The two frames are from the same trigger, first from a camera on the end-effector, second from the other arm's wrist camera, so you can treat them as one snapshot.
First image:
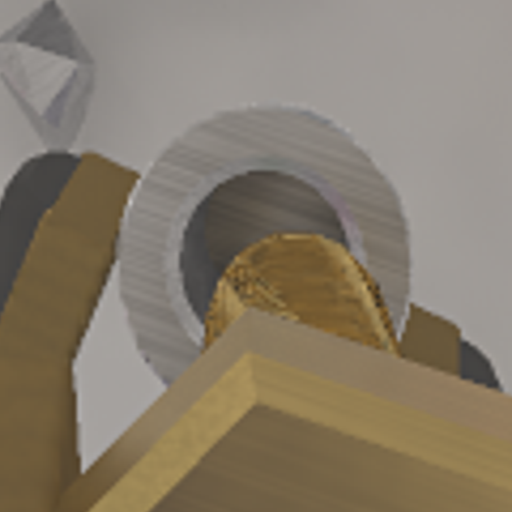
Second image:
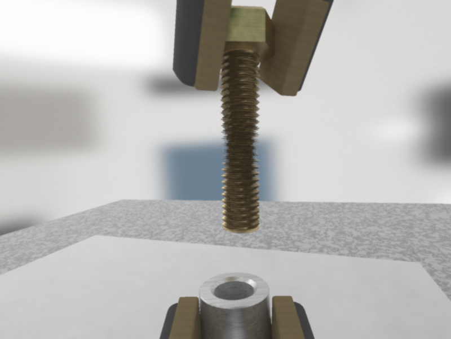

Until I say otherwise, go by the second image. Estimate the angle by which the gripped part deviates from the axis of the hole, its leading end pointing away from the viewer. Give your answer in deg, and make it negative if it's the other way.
4
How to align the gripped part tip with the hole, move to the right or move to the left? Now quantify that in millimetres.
4.4 mm left
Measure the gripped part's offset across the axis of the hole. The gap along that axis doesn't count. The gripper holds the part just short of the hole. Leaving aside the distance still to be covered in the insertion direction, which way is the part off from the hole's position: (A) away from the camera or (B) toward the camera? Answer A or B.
B
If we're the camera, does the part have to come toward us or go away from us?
away from us
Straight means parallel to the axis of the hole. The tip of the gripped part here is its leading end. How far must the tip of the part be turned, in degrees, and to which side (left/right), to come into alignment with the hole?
3 degrees, right
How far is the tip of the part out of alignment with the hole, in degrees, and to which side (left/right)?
3 degrees, left
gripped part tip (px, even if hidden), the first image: x=297, y=327
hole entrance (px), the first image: x=264, y=262
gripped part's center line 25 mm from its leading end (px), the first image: x=302, y=397
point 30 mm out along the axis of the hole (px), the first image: x=256, y=293
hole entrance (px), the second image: x=233, y=287
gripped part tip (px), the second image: x=240, y=227
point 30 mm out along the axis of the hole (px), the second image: x=229, y=217
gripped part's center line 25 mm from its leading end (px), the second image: x=240, y=167
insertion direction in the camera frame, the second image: [0.06, 1.00, 0.02]
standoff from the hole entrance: 25.7 mm
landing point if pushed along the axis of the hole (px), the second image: x=244, y=288
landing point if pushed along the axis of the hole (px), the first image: x=299, y=296
